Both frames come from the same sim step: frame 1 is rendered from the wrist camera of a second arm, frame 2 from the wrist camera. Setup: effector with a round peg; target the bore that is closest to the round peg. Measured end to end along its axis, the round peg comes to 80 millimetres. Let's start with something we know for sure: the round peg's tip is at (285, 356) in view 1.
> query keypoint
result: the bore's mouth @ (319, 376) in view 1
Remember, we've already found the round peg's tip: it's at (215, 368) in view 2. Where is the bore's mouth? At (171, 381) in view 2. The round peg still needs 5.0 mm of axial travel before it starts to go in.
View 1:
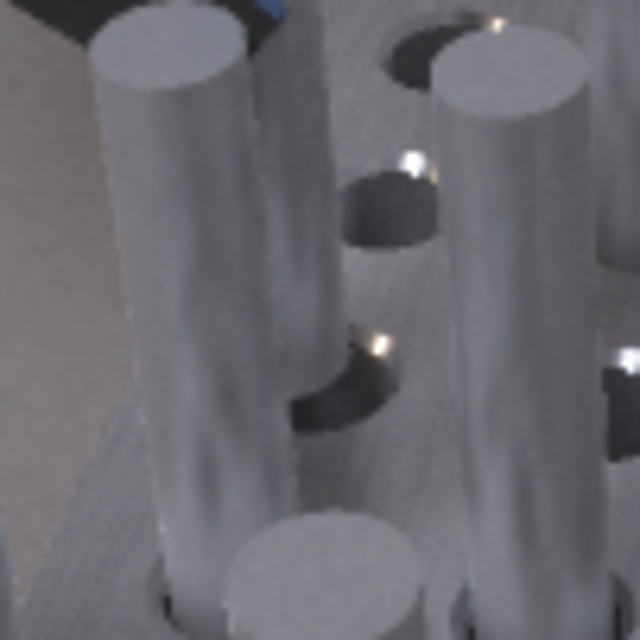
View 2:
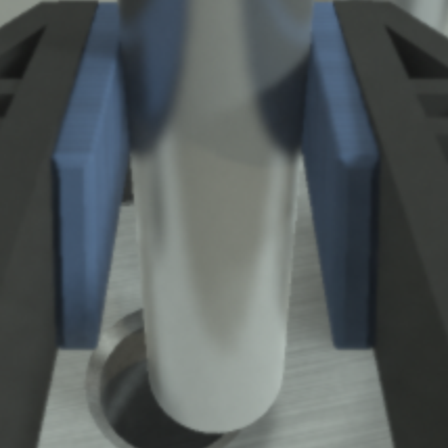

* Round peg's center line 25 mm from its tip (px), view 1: (262, 125)
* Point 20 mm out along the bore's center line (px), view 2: (171, 275)
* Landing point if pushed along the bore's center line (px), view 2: (214, 392)
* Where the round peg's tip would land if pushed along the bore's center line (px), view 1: (290, 400)
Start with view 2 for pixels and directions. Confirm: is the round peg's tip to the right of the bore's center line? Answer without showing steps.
Yes
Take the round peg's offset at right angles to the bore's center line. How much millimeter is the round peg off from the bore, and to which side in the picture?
3.9 mm to the right
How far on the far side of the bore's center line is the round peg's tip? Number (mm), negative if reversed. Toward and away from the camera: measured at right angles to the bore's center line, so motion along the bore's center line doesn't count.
-0.9
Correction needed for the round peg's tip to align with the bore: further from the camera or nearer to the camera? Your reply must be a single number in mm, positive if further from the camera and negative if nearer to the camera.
0.9
